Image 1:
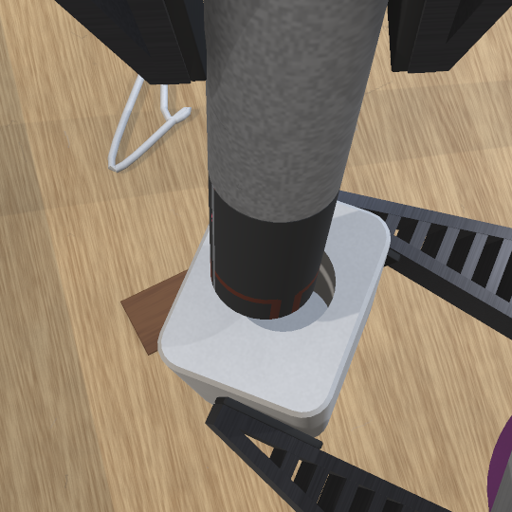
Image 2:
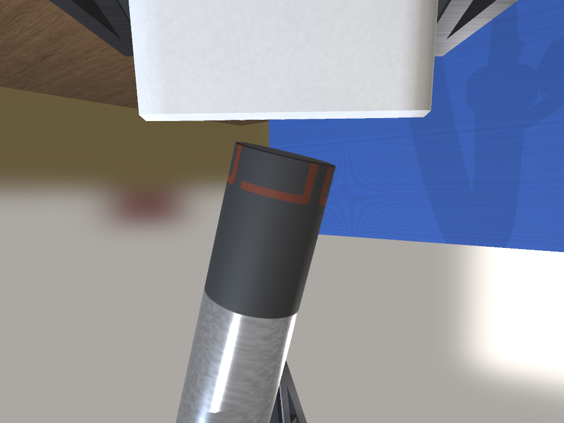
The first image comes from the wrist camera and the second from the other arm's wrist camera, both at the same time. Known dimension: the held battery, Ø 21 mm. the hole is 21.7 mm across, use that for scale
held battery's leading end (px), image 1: [263, 273]
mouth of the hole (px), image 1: [283, 281]
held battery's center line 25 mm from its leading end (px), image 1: [272, 193]
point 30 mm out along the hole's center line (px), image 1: [275, 222]
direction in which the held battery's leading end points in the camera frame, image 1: [-0.11, 0.43, 0.90]
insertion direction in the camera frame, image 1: [0.03, 0.23, 0.97]
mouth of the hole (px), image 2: [275, 119]
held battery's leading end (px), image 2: [286, 152]
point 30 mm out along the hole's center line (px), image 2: [278, 266]
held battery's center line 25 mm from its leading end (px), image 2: [259, 267]
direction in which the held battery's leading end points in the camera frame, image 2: [0.23, -0.96, -0.18]
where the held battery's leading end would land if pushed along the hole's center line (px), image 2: [285, 119]
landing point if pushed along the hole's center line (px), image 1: [266, 284]
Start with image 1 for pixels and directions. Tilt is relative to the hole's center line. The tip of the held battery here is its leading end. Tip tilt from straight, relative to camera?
11° toward the camera.
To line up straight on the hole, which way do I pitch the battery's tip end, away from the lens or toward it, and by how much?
Away from the lens, 11°
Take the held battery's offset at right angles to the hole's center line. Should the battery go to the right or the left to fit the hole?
It should go to the right.
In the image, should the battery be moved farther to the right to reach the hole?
Yes
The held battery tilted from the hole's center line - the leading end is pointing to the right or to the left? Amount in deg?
10° left
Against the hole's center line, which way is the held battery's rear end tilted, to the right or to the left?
right
